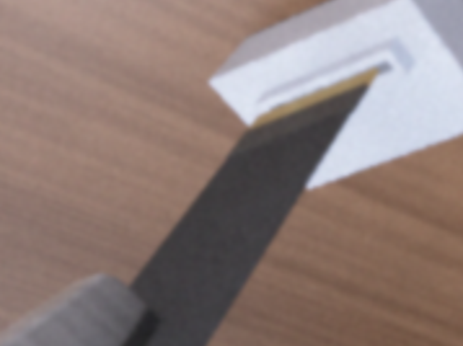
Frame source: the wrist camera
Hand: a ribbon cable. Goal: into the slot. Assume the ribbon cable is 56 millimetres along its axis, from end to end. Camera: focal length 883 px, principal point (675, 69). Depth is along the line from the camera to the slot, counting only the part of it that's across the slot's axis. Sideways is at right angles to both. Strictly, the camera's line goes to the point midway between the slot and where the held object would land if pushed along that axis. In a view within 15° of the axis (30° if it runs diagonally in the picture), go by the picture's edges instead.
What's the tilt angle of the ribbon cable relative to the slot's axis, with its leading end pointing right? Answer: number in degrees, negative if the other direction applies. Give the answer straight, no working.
0

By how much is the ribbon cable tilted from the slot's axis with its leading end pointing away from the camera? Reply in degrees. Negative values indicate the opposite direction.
0

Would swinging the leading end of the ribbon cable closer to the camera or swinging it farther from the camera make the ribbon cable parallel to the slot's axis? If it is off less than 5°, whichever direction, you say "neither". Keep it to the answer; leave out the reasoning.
neither

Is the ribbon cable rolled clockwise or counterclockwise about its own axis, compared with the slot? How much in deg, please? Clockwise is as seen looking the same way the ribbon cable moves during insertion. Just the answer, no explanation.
0°

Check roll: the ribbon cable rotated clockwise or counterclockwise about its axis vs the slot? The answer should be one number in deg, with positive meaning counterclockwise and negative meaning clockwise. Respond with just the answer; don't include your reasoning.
0

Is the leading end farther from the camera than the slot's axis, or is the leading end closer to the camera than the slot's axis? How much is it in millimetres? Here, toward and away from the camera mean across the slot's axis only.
closer, 2 mm
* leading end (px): (317, 93)
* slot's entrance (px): (329, 90)
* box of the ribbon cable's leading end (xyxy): [257, 66, 379, 119]
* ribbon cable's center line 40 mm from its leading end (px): (174, 298)
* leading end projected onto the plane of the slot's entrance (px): (327, 79)
